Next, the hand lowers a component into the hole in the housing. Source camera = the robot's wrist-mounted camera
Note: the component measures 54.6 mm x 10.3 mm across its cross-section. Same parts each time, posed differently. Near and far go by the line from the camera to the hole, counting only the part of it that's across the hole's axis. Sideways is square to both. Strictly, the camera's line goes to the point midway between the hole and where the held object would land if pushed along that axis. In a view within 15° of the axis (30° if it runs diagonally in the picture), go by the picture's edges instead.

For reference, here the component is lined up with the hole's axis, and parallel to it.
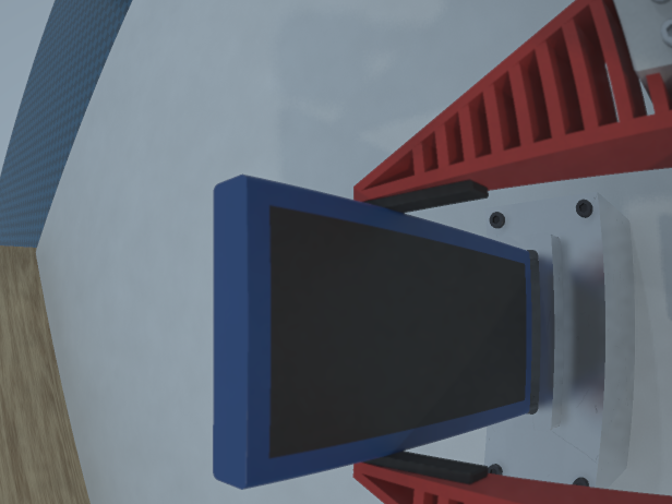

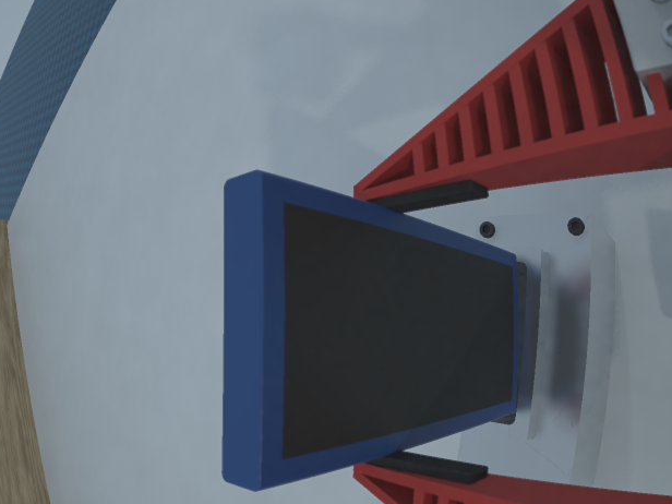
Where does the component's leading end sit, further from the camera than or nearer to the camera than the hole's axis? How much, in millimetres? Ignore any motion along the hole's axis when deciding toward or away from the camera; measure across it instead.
0 mm
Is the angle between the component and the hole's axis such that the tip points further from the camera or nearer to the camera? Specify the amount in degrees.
0°
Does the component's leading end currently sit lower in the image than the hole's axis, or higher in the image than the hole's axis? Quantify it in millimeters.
higher, 3 mm
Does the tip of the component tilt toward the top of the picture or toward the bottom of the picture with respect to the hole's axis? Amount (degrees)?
up, 2°
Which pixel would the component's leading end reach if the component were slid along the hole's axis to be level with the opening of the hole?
(508, 333)

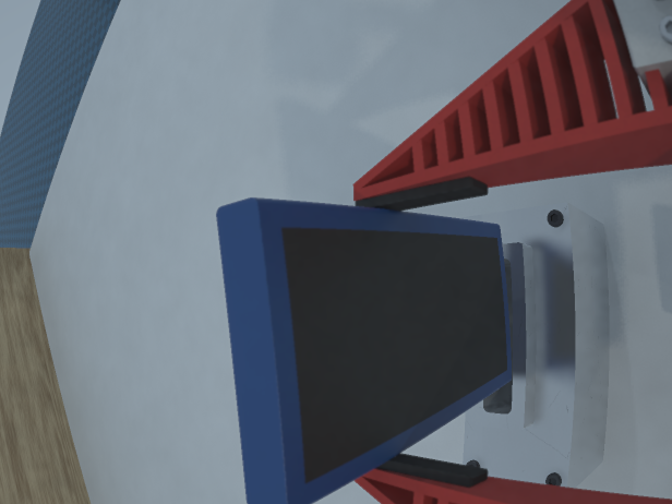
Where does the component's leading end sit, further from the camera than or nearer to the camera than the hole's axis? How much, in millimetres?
nearer, 4 mm
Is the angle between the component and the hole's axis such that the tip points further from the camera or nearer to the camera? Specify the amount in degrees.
further, 6°
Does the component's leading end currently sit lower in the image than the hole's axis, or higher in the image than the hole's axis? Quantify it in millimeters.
higher, 12 mm
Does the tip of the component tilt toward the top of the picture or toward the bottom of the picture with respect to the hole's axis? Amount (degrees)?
up, 6°
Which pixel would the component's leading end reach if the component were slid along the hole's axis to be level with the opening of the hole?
(506, 304)

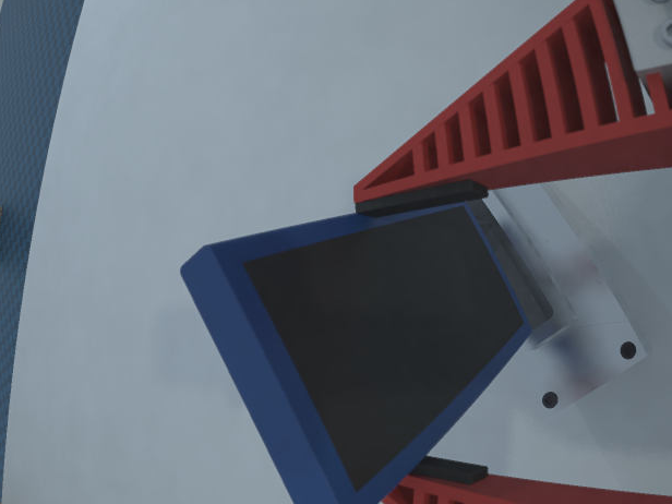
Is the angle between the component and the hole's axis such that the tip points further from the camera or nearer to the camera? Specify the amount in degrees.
further, 7°
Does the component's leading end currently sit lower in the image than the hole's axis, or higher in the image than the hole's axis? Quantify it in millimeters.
lower, 5 mm
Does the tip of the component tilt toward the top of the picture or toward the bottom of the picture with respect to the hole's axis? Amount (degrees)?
up, 14°
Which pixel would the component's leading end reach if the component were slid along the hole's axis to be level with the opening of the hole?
(504, 272)

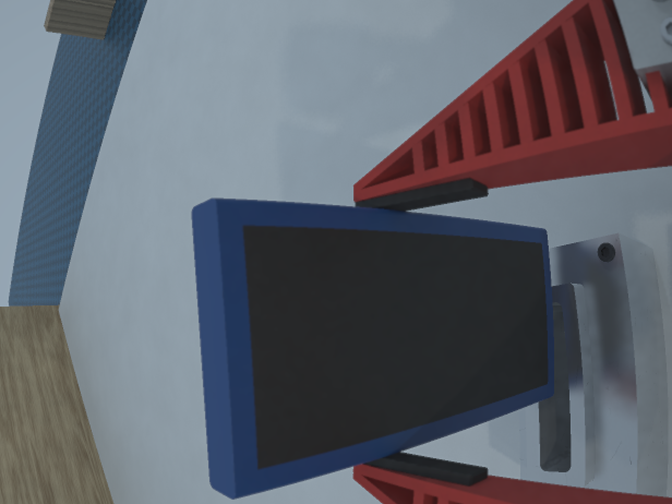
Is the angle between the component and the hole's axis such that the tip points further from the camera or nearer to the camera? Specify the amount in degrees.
nearer, 4°
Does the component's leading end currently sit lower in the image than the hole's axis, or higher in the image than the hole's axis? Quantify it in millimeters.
higher, 25 mm
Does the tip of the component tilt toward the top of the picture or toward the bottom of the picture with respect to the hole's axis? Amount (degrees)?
up, 2°
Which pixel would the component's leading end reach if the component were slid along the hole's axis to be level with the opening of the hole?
(545, 313)

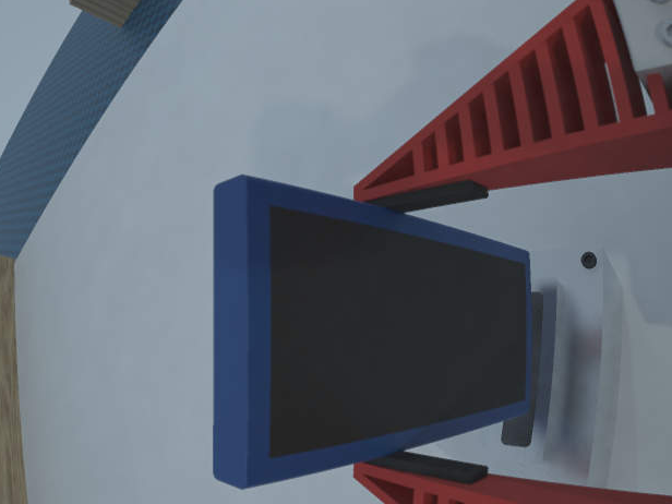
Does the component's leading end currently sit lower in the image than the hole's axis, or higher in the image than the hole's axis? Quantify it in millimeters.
higher, 10 mm
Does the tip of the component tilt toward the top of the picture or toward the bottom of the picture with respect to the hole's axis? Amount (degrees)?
up, 12°
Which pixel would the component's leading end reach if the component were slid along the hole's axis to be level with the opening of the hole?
(531, 340)

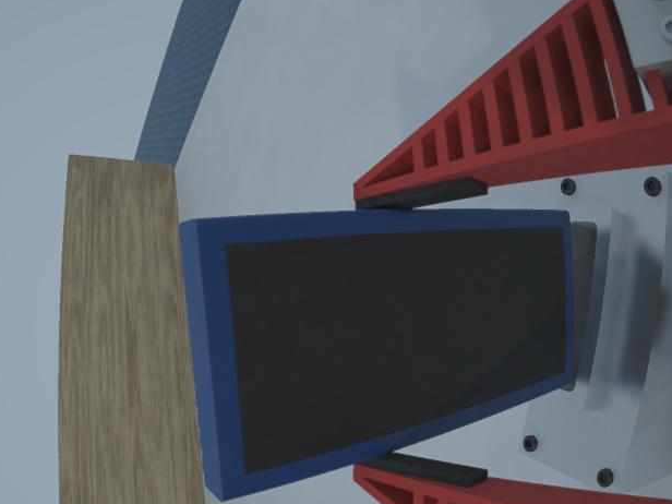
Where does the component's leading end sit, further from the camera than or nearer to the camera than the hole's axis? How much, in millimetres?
nearer, 2 mm
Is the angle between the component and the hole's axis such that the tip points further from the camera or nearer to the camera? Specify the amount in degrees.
further, 4°
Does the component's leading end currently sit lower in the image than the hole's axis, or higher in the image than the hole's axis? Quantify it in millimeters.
higher, 2 mm
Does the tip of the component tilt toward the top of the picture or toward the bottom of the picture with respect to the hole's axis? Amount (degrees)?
up, 10°
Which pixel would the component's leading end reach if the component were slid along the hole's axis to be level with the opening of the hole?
(579, 301)
